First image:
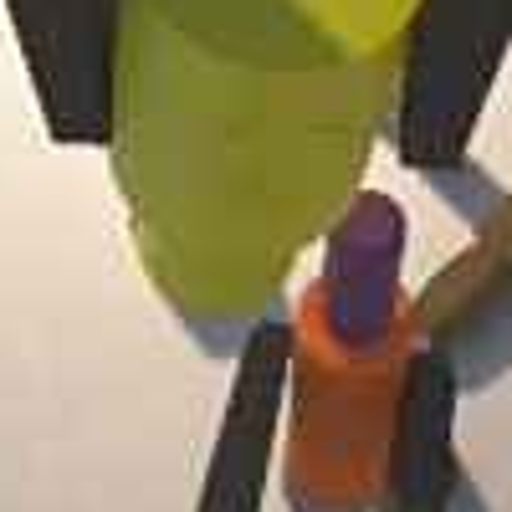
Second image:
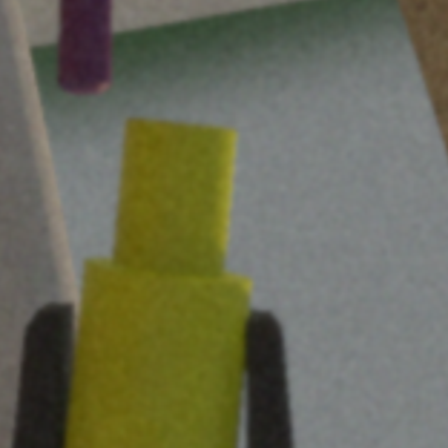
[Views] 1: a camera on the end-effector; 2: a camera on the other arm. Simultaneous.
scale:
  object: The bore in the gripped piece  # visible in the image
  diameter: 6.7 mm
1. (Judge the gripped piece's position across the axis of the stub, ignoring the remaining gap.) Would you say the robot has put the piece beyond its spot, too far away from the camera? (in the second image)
No
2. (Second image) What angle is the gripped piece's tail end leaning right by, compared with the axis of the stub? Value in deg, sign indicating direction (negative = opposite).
-5
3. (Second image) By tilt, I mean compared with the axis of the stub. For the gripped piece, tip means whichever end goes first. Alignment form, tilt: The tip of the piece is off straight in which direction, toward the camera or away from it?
The tip is off straight by 5° toward the camera.
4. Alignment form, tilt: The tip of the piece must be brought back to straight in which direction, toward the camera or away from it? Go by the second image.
The tip must be brought back 5° away from the camera.
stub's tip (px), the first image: (368, 222)
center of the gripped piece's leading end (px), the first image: (216, 239)
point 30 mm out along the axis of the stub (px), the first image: (391, 55)
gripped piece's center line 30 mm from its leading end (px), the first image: (258, 42)
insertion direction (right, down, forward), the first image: [0.04, 0.38, 0.92]
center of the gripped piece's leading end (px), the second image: (181, 122)
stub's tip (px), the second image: (83, 92)
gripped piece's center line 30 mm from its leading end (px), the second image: (155, 406)
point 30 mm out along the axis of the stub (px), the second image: (77, 368)
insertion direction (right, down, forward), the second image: [0.03, -0.97, 0.24]
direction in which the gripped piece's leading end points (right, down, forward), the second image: [0.11, -0.98, 0.15]
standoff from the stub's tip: 4 mm
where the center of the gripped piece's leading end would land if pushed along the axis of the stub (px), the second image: (181, 89)
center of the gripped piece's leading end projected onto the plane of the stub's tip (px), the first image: (217, 256)
